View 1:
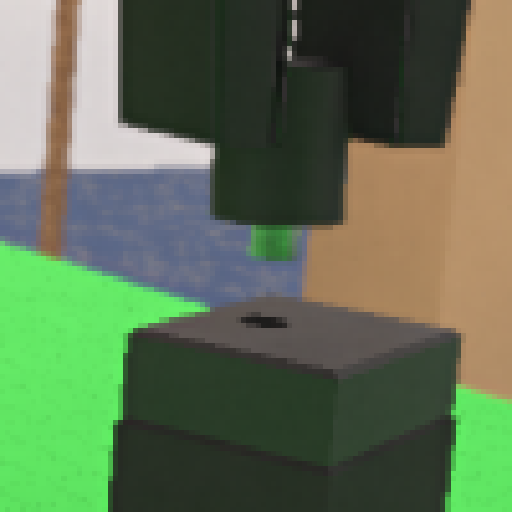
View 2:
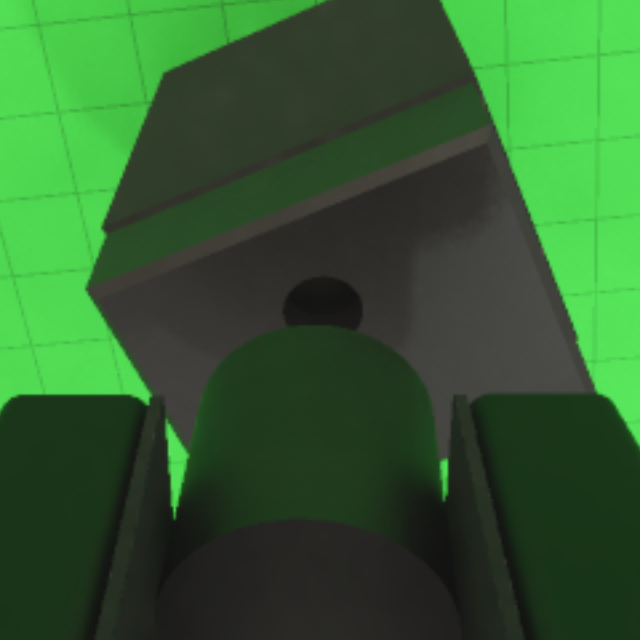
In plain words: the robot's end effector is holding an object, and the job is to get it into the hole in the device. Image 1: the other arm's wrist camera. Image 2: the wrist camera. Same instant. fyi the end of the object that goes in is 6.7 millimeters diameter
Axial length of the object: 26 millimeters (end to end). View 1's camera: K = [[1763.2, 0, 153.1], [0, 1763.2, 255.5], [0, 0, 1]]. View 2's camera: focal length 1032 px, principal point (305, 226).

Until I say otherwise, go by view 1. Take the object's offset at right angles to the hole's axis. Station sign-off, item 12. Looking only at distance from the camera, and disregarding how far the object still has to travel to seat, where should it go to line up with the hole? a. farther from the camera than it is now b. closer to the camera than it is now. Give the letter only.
a
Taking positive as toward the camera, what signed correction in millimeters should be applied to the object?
-1.6 mm
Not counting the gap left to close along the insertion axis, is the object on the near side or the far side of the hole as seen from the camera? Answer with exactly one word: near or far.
near
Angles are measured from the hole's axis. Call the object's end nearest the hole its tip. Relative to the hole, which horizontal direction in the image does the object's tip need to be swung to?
Left
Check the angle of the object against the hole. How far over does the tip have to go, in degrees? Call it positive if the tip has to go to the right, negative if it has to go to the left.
-2.2°
